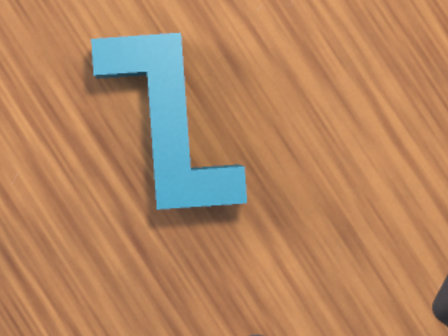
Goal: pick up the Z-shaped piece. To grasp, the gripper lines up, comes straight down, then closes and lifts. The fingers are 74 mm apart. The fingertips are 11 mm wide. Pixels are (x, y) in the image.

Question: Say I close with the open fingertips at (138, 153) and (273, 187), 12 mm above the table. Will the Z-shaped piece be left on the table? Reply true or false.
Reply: false
